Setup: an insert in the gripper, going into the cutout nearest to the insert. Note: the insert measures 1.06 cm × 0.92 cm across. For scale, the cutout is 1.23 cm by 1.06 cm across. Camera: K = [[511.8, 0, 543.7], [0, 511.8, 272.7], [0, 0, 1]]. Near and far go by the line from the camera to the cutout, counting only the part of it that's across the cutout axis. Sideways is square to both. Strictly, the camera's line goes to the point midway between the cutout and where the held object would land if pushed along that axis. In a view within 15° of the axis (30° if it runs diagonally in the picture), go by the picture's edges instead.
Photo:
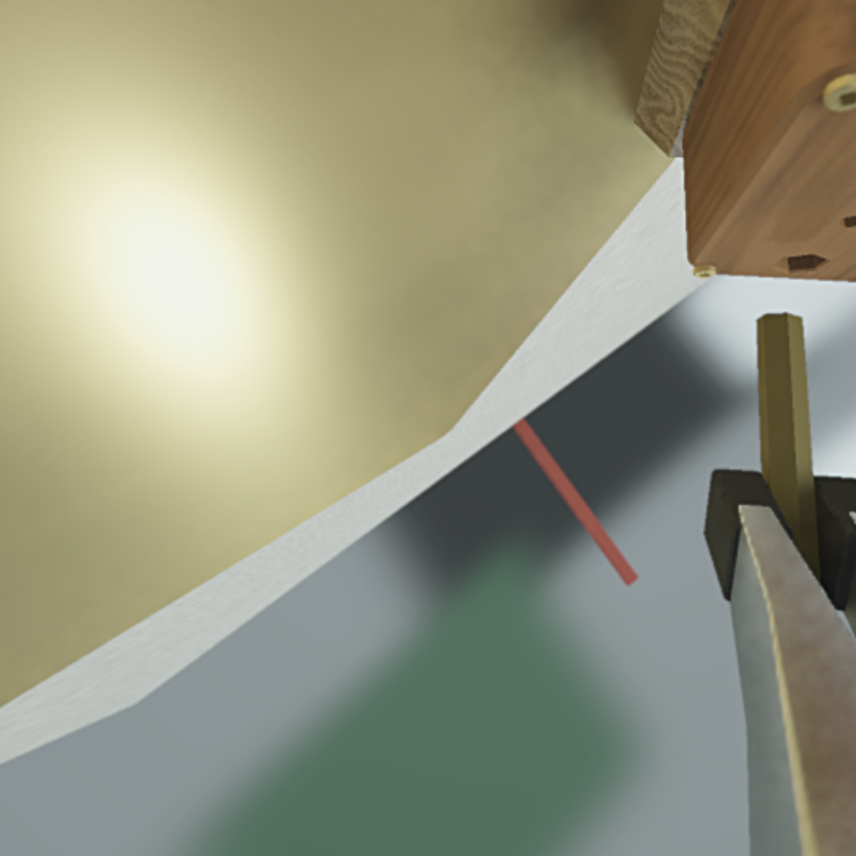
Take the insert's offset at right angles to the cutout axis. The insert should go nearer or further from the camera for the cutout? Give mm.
Further, 3.1 mm.

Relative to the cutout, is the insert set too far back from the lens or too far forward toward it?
Too far forward toward the lens, 3.1 mm.

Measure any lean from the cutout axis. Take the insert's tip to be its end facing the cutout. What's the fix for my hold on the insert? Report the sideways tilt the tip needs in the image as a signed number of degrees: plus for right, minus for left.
-3°

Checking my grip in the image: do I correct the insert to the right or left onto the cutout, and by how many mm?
Right, 6.0 mm

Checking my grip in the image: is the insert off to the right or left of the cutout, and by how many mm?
Left, 6.0 mm

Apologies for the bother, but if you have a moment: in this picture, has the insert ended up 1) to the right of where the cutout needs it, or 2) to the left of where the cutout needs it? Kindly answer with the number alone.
2
